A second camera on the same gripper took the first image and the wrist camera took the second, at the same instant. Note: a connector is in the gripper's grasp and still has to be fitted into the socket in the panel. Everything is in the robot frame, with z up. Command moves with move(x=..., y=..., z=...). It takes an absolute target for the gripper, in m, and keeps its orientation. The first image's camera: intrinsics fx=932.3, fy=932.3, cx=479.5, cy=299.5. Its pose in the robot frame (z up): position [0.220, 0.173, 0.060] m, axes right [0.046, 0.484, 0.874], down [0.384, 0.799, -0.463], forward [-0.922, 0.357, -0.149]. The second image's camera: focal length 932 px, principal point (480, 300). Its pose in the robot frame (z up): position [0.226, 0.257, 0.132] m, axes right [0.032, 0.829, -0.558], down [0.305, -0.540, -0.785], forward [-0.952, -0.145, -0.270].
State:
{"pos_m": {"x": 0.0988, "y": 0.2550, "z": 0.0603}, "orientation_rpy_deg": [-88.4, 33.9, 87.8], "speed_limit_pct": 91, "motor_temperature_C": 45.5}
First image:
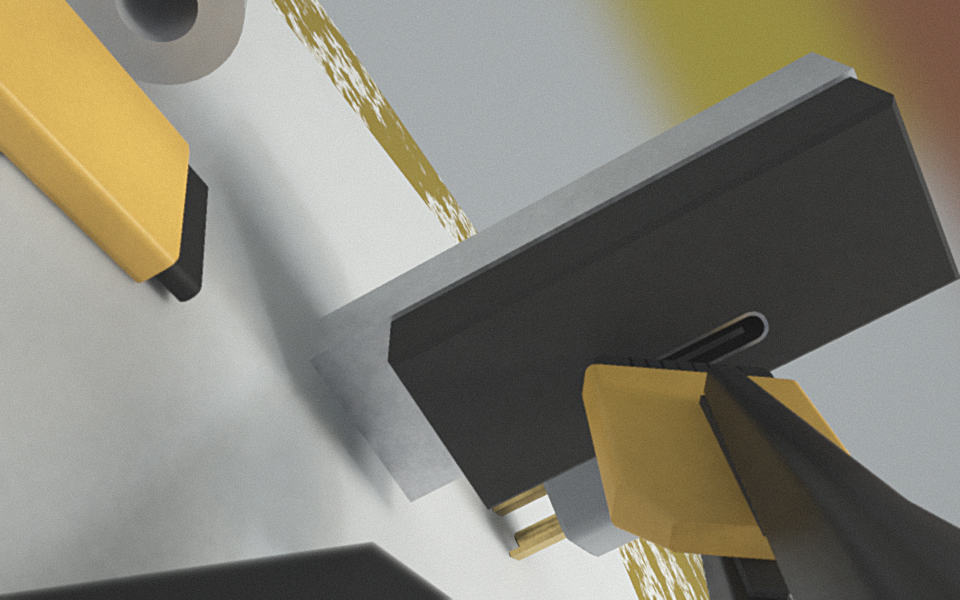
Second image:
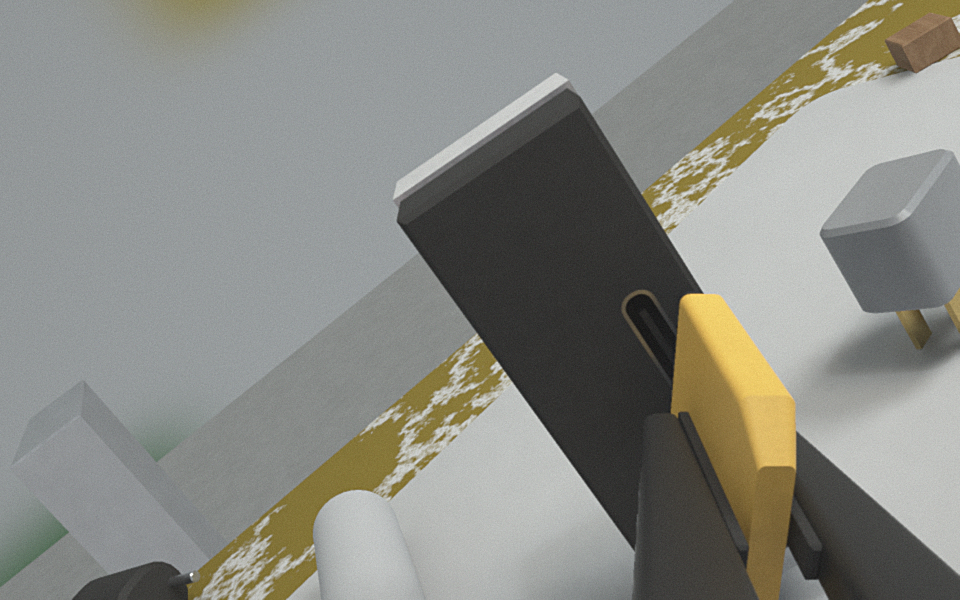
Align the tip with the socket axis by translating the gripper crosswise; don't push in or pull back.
move(x=0.0988, y=0.2550, z=0.0606)
